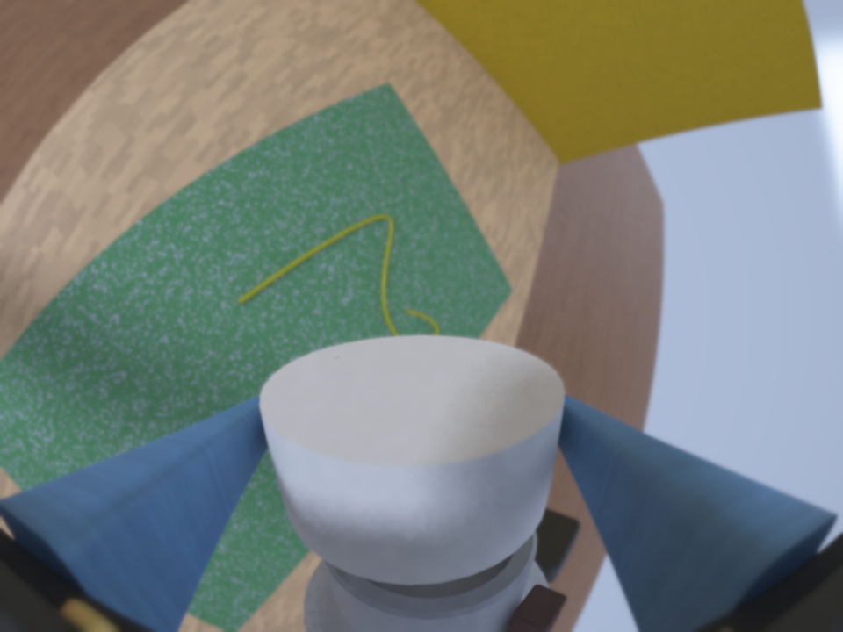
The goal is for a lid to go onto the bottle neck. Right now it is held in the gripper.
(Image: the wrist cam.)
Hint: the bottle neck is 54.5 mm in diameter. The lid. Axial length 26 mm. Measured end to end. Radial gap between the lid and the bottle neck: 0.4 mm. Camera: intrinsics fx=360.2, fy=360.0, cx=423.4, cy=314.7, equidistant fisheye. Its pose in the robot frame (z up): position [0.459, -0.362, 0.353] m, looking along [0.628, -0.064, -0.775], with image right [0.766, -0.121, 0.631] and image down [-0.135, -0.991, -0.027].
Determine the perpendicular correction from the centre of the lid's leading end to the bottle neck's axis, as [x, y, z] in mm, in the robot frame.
[2.5, -0.4, 1.8]
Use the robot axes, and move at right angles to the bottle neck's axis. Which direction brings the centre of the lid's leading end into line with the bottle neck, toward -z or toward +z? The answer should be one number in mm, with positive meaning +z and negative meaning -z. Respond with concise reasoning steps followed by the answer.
Move to the right ≈ 3.2 mm, along [0.77, -0.12, 0.63]
Move further from the camera ≈ 0.2 mm, along [0.64, 0.15, -0.76]
z: 3.2 × 0.63 + 0.2 × -0.76 = 1.9 mm
Final answer: 1.9
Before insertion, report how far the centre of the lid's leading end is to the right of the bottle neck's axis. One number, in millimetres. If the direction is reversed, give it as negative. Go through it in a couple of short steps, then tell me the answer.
Leading end at (415,480), bottle neck at (429,527)
Gap along the axis ≈ 15.8 mm
Pushed straight on, it lands at (416,527)
Its miss has a component of 12.7 px to the left
Scale that way ≈ 4.01 px/mm
Offset = 12.7 / 4.01 = 3.2 mm
Final answer: -3.2
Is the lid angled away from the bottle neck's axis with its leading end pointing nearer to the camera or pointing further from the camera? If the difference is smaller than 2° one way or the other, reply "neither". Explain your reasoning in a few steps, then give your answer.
Leading end at (415,480)
20 mm back along its center line: (412,404)
If it were straight, that would be at (414,403)
The difference has a component of 0.5 px nearer to the camera
At about 2.16 px/mm, that's 0.5 / 2.16 = 0.2 mm
Its tail end leans asin(0.2 / 20) = 1° that way, so its leading end points further from the camera
Final answer: neither
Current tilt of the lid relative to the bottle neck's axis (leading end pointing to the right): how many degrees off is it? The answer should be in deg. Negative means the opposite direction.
1
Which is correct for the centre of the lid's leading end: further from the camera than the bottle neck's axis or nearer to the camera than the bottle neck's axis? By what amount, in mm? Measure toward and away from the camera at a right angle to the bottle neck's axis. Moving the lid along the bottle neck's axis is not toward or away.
nearer, 0.2 mm
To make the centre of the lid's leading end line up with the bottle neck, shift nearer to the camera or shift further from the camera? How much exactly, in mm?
further, 0.2 mm
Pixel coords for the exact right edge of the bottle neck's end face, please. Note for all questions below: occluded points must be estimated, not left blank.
(530,520)
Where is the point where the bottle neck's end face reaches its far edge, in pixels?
(427,468)
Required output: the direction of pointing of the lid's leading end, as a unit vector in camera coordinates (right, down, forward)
[0.02, 0.98, 0.22]
